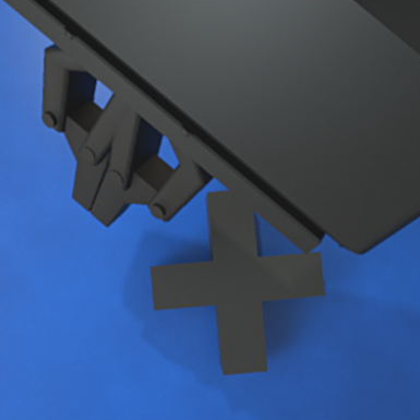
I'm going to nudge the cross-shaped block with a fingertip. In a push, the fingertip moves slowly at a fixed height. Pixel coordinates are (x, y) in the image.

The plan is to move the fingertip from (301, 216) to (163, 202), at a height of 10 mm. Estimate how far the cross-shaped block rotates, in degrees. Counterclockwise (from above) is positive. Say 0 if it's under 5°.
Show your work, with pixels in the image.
In the image, it goes mostly left.
The center of mass is at (235, 280).
The push's line passes above the center of mass.
Pushing left, above the center of mass, turns it counterclockwise.
Answer: 43
